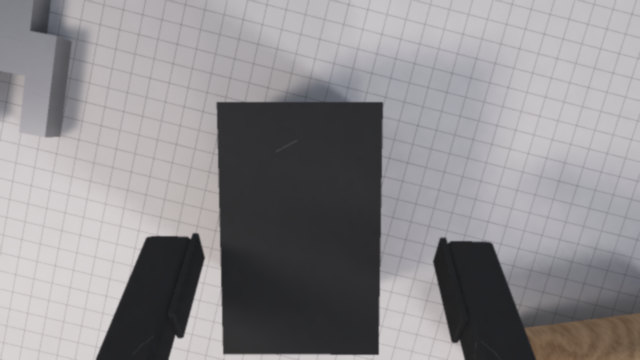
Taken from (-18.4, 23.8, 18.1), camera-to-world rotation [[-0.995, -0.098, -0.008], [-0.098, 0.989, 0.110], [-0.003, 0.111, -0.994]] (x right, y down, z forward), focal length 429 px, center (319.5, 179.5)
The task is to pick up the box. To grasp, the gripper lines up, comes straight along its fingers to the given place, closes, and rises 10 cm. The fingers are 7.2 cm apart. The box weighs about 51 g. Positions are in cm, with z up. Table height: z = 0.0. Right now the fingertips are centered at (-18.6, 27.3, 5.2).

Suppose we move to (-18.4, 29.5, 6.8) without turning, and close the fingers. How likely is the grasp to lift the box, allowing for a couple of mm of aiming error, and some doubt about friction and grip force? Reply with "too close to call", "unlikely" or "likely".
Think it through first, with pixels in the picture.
Open fingertips: (173, 337) and (433, 341)
Their height above the table: 6.8 cm
Way in: clear.
Between the pads: nothing. They close 1.0 cm short of it.
Answer: unlikely
